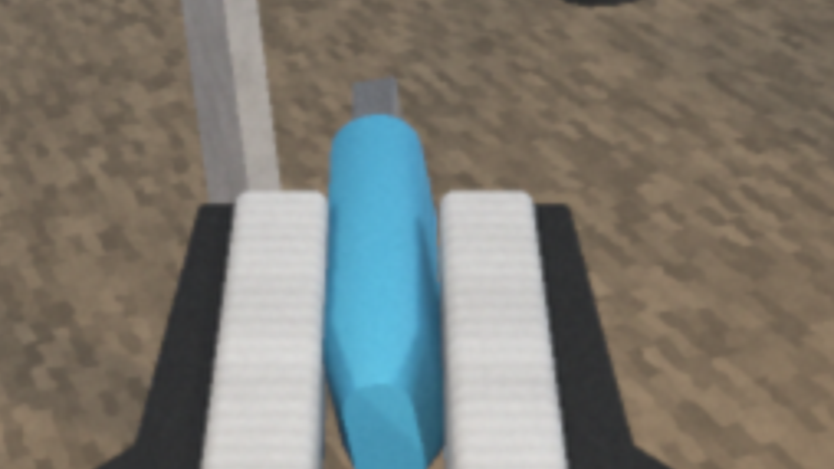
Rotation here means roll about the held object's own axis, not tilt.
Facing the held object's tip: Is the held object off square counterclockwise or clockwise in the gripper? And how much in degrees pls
11° clockwise

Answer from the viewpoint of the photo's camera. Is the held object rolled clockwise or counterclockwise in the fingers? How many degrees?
11° counterclockwise
